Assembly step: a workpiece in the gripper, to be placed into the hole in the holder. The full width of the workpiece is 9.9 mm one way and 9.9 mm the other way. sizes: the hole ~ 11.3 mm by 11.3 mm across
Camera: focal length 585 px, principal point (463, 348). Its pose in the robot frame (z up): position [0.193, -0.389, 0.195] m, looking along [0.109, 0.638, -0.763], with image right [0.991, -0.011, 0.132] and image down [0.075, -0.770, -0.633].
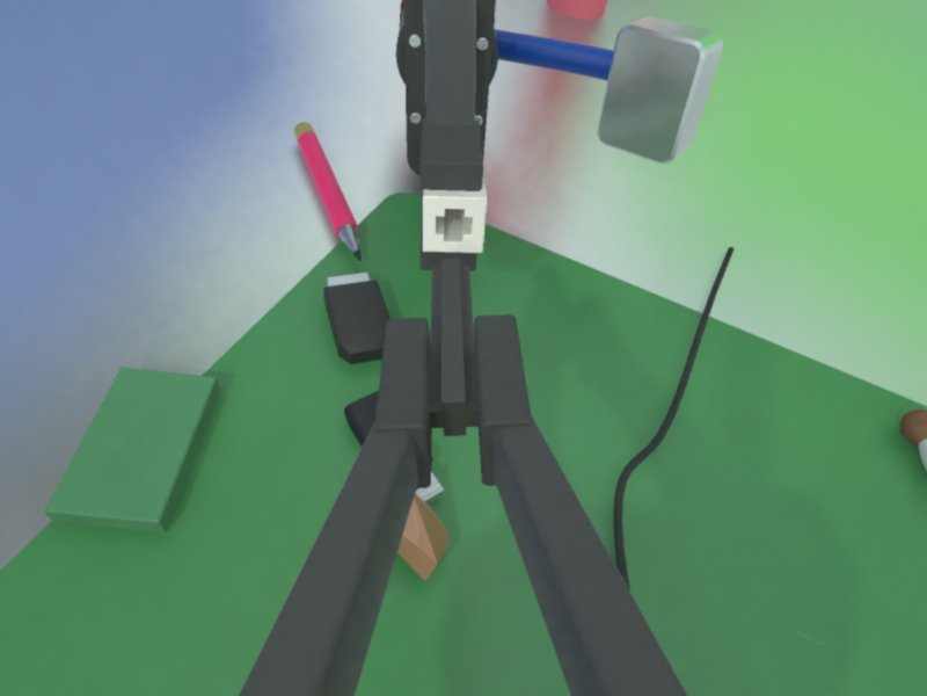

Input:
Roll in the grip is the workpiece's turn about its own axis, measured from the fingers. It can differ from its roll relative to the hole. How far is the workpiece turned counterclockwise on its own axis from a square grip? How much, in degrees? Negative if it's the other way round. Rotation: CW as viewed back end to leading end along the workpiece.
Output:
0
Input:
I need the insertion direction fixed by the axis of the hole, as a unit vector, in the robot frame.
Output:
[0.01, 0.98, -0.17]
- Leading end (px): (451, 274)
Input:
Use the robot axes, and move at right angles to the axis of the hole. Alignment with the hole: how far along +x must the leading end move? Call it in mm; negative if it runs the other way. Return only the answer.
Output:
+1.4
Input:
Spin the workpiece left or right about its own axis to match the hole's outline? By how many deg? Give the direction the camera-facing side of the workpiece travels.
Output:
4° right
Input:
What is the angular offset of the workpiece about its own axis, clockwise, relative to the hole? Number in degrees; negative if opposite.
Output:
-4
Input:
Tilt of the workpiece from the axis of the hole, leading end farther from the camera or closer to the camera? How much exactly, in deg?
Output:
0°
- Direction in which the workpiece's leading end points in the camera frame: [-0.03, -0.65, 0.76]
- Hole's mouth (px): (454, 226)
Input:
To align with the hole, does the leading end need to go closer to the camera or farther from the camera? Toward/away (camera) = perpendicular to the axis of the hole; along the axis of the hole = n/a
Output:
Farther
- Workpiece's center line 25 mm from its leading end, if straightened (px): (452, 333)
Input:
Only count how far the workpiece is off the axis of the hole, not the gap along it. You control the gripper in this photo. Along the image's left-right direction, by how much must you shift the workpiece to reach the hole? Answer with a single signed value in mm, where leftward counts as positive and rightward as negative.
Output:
-1.2 mm
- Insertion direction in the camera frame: [-0.03, -0.65, 0.76]
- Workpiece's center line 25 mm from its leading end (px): (452, 333)
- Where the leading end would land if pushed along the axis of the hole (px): (449, 222)
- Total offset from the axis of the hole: 1.9 mm
